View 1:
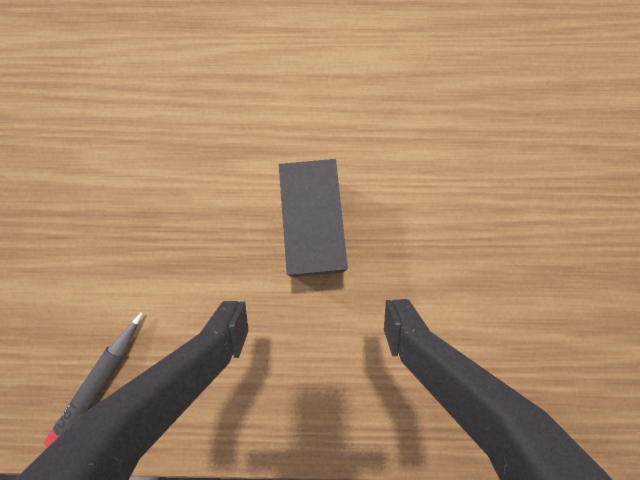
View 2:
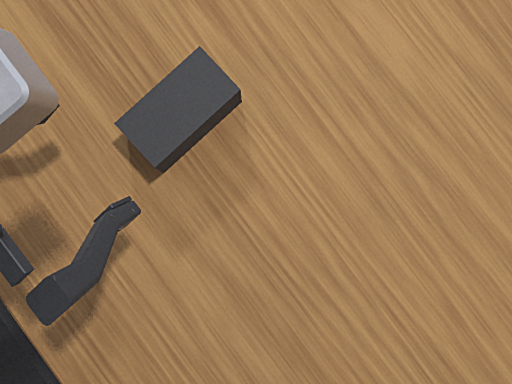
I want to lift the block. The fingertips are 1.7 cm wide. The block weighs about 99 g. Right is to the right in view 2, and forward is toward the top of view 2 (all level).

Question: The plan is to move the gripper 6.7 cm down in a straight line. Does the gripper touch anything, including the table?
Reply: No.
